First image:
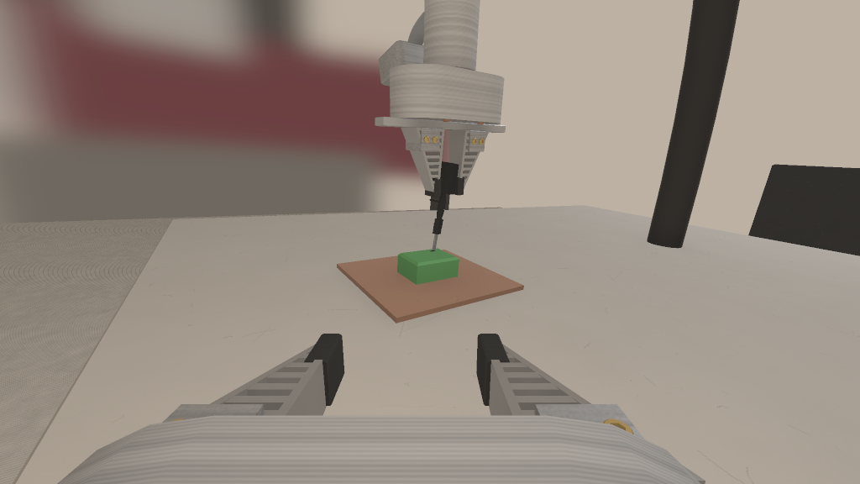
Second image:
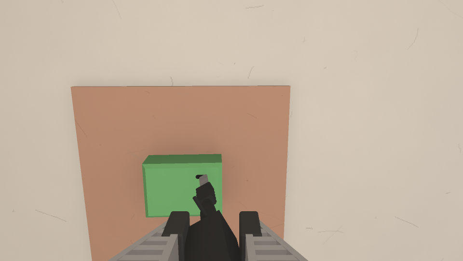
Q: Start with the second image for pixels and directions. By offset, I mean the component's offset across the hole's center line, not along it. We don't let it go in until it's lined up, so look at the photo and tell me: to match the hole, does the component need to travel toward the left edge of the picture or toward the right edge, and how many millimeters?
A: Toward the left edge, 1.5 mm
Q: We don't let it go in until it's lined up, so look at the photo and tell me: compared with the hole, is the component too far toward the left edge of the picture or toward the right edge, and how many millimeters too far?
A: Toward the right edge, 1.5 mm
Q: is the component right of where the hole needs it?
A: yes
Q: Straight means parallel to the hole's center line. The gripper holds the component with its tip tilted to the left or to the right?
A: The tip is tilted to the left.
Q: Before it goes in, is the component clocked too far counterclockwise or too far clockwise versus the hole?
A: counterclockwise
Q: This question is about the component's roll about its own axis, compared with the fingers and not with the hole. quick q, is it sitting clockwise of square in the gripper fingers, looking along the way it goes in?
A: no
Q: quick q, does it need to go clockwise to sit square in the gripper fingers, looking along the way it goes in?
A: yes
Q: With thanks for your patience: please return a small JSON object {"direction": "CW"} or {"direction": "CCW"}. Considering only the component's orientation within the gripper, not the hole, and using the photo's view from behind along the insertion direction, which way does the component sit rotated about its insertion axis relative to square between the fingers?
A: {"direction": "CCW"}
